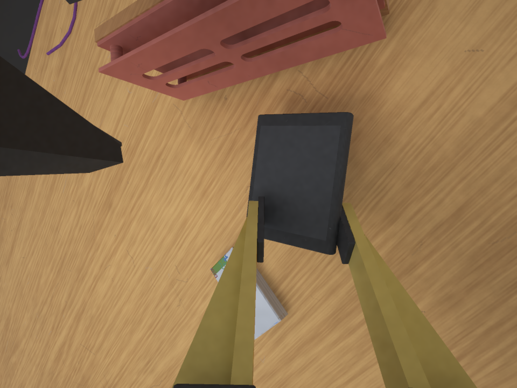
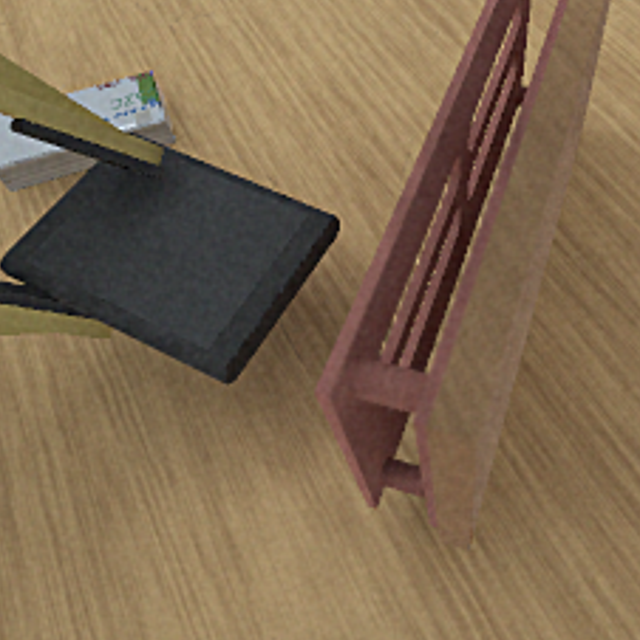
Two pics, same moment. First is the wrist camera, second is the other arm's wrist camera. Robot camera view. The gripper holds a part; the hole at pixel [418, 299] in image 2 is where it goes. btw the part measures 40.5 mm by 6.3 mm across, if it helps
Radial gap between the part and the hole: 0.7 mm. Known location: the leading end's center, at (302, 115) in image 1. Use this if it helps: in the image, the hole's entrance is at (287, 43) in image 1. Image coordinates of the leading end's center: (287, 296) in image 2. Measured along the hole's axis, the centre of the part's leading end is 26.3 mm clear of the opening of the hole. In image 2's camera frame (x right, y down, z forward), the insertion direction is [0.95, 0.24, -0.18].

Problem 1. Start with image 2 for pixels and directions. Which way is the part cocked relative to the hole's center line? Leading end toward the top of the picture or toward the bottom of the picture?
down

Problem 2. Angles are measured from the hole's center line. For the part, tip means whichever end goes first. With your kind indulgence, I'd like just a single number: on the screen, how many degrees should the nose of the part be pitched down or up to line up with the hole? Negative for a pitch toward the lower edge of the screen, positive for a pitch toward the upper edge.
+9°

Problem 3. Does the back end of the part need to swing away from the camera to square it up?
No

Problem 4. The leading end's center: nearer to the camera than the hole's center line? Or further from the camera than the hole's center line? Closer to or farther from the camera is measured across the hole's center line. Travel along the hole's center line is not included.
further

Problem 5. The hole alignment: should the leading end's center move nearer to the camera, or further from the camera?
nearer

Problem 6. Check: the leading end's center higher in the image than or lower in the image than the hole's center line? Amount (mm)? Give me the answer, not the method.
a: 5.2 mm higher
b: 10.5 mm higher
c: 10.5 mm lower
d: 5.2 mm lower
d

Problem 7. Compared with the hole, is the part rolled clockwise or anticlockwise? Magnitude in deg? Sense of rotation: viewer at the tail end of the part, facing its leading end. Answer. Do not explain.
clockwise, 1°

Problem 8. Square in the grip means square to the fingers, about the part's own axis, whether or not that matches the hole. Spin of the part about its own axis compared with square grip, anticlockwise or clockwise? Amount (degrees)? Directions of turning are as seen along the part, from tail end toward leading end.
anticlockwise, 31°

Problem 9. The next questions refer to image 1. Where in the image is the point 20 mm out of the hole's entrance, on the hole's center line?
(289, 95)

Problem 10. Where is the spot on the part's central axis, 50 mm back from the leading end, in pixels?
(287, 236)

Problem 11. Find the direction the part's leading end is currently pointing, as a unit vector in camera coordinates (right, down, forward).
[0.12, -0.99, -0.04]

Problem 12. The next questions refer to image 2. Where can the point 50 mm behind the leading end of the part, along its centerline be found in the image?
(83, 204)

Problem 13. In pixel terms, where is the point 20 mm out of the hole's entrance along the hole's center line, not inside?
(314, 274)

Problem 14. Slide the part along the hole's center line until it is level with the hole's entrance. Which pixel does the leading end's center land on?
(417, 329)

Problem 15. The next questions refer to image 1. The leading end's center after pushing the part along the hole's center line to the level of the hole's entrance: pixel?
(299, 50)
